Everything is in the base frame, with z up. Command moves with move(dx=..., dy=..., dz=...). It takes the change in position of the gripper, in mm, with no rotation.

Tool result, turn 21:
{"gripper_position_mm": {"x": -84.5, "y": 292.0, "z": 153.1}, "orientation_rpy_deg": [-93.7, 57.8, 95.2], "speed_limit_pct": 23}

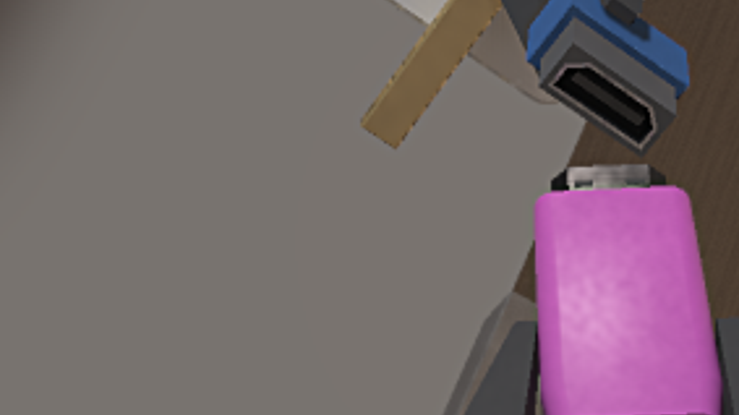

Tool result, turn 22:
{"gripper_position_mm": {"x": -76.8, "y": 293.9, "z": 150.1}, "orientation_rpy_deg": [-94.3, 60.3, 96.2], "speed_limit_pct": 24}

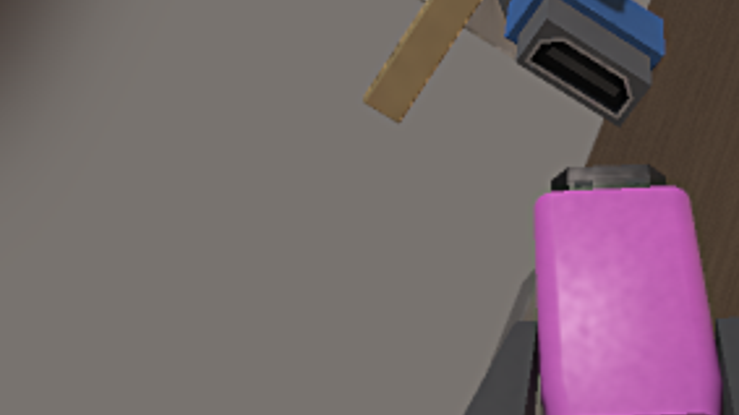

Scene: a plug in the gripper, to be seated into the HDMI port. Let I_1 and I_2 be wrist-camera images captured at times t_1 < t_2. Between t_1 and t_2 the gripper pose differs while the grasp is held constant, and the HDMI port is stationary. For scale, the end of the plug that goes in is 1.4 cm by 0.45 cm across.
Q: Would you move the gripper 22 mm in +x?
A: move(dx=22.0, dy=0.0, dz=0.0)
